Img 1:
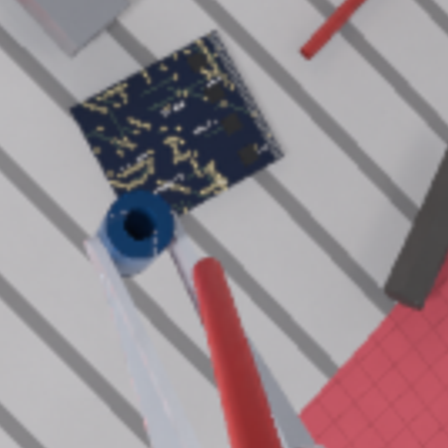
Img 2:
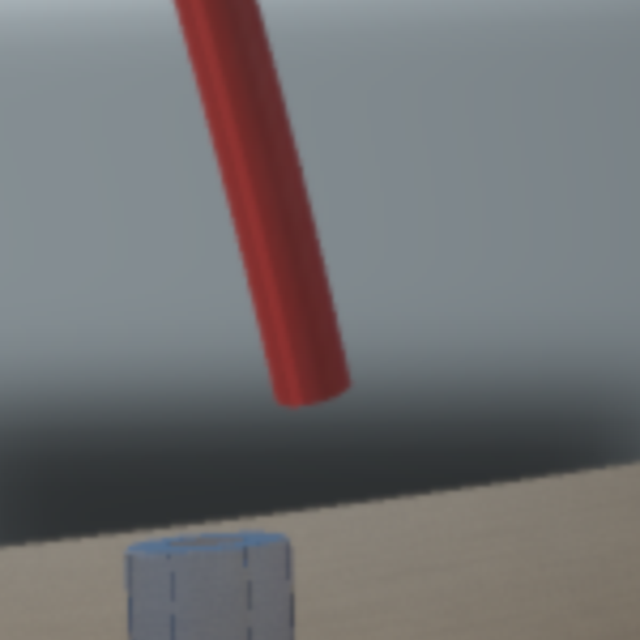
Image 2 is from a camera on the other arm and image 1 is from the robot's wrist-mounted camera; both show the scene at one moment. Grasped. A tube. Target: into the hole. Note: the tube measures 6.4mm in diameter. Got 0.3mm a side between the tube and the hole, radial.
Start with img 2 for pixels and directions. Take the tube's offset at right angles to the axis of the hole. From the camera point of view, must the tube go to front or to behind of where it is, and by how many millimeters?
To behind, 14 mm

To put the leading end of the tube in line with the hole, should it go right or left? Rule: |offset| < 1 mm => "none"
Left

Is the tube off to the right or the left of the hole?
It's off to the right.

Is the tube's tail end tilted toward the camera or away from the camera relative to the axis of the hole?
Toward

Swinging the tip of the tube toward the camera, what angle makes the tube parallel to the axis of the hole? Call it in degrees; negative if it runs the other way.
17.4

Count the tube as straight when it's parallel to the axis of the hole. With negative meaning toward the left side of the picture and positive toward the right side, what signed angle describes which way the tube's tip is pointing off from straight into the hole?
+8.7°

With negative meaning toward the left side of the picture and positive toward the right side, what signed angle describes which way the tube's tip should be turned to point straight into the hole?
-8.7°
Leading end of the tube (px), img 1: x=207, y=272
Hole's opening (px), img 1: x=140, y=224
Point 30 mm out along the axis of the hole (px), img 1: x=158, y=200
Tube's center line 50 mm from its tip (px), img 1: x=225, y=335
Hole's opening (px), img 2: x=207, y=541
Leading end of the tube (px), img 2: x=313, y=390
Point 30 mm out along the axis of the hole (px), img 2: x=182, y=205
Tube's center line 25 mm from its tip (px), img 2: x=240, y=91
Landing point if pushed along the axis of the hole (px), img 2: x=322, y=551
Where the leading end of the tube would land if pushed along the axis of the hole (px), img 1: x=197, y=279

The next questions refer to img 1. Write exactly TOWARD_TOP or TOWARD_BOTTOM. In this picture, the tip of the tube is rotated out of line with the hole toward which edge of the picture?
TOWARD_TOP

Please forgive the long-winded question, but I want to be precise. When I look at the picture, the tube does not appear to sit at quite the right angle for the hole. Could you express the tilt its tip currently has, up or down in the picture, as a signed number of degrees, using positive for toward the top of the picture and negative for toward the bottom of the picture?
+18.4°
